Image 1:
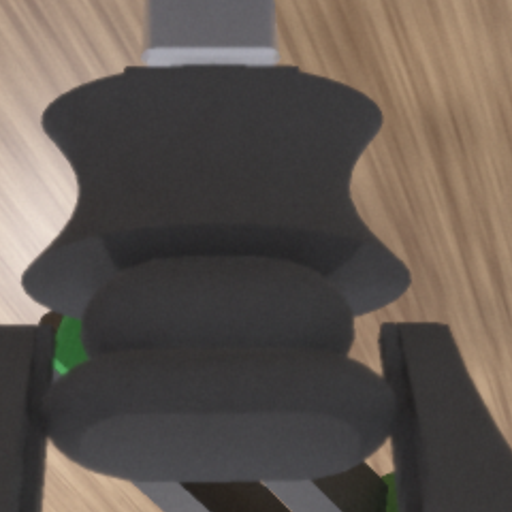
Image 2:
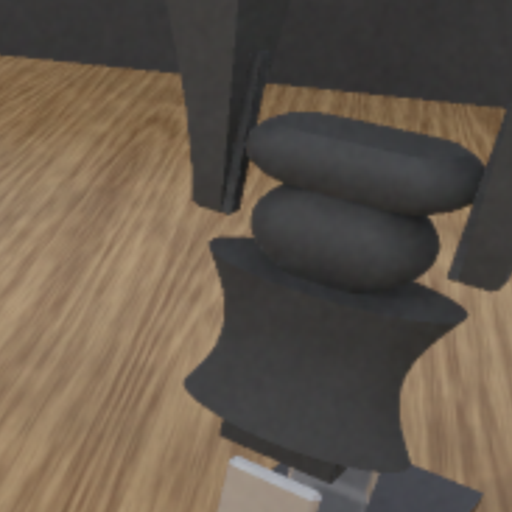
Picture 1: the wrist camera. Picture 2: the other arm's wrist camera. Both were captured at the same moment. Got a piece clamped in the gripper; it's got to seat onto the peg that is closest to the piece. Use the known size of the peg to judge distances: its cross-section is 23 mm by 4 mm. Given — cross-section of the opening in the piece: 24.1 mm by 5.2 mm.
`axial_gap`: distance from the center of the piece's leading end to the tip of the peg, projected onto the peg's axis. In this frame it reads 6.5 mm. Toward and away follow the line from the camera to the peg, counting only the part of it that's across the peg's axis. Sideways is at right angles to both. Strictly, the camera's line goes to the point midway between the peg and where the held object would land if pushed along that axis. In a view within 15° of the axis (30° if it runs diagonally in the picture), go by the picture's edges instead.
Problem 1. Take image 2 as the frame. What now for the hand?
It's lined up and straight, so push it straight on.
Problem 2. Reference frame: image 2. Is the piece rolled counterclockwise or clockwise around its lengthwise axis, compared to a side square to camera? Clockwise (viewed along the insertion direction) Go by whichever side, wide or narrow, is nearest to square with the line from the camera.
clockwise
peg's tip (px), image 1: [210, 61]
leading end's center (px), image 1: [211, 85]
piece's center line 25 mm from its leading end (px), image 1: [214, 193]
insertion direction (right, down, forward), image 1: [0.01, -0.79, 0.61]
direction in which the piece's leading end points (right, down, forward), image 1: [0.01, -0.79, 0.61]
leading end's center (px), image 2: [281, 452]
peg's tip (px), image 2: [275, 475]
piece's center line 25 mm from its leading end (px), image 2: [308, 353]
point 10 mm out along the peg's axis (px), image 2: [284, 439]
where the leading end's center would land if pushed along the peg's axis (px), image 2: [275, 475]
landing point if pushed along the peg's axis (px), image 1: [210, 61]
